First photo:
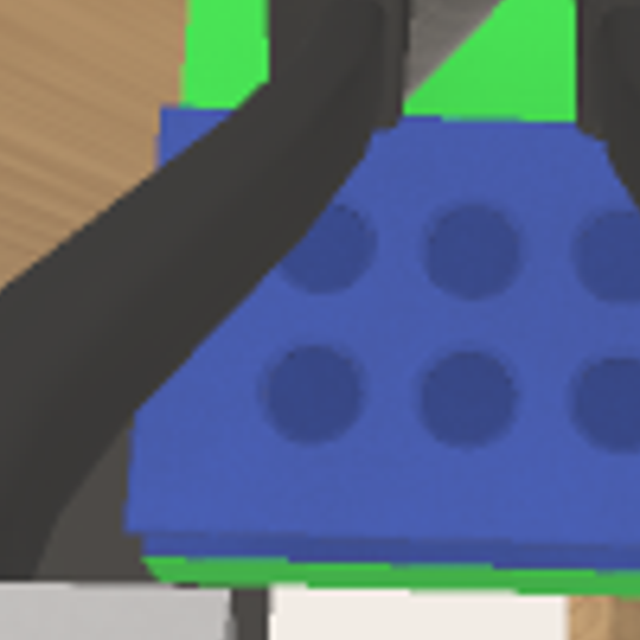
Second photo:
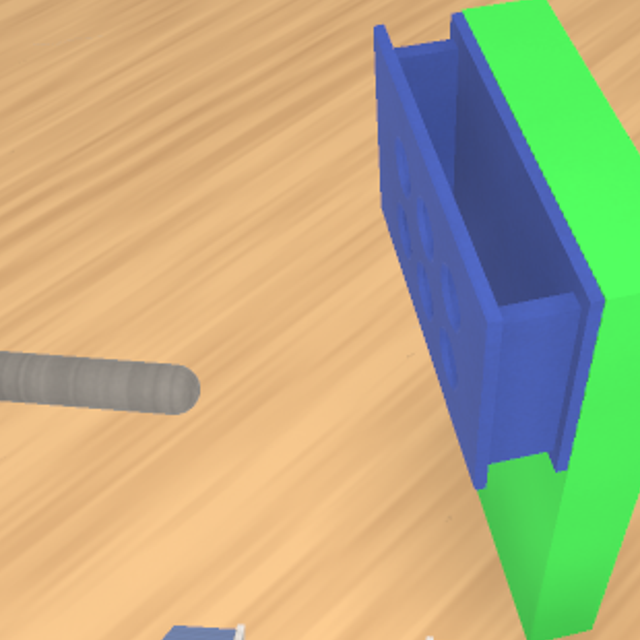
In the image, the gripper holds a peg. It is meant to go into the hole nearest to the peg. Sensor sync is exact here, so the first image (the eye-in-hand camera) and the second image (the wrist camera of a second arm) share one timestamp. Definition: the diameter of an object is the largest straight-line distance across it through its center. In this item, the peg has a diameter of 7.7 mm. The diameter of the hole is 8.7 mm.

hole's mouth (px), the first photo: [322, 241]
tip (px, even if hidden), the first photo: [326, 110]
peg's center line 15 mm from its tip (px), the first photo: [383, 47]
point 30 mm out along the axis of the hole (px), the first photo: [301, 134]
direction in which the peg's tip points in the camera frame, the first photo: [-0.38, 0.28, 0.88]
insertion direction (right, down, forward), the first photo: [-0.05, 0.32, 0.95]
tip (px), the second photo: [199, 391]
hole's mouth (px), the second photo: [448, 358]
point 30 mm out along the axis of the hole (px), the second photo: [257, 397]
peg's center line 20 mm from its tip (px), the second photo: [71, 381]
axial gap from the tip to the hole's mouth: 39 mm
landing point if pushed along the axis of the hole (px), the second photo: [443, 341]
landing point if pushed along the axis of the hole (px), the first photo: [348, 252]
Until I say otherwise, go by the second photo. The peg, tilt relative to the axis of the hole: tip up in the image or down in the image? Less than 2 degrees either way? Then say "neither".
down
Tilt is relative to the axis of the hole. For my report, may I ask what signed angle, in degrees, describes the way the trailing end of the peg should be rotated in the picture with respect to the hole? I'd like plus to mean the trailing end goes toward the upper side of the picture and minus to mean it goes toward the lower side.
-15.7°
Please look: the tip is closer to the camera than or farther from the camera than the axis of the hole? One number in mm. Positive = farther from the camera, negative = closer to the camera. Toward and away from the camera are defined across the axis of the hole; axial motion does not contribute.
1
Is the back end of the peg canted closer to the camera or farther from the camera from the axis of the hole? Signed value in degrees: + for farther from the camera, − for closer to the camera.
11.4
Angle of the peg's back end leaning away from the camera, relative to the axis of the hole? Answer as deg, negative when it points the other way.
11.4
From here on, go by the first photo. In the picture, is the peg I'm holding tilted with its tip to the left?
Yes
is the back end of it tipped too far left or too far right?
right
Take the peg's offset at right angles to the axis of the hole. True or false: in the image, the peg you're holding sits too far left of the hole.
False
